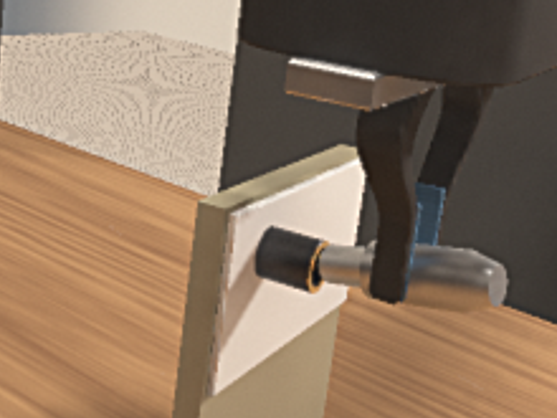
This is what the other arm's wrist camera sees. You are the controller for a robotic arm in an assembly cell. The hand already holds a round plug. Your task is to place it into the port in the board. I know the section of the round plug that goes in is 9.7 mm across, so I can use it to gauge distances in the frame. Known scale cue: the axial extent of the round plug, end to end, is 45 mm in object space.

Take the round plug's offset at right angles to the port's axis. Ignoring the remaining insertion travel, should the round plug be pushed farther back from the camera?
Yes.

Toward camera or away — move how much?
4.4 mm away from the camera.

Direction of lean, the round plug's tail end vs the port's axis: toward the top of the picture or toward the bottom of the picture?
up

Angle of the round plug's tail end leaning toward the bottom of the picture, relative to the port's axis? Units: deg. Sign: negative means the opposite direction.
-7

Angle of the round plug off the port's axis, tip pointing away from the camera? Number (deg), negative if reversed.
14
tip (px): (326, 262)
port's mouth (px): (319, 267)
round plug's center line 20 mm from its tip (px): (398, 272)
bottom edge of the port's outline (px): (314, 287)
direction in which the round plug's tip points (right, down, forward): [-0.77, -0.03, 0.64]
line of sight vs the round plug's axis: 57°
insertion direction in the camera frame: [-0.86, -0.21, 0.46]
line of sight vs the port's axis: 70°
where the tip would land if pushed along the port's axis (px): (315, 259)
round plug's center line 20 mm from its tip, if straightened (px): (403, 285)
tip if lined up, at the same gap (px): (330, 270)
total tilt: 16°
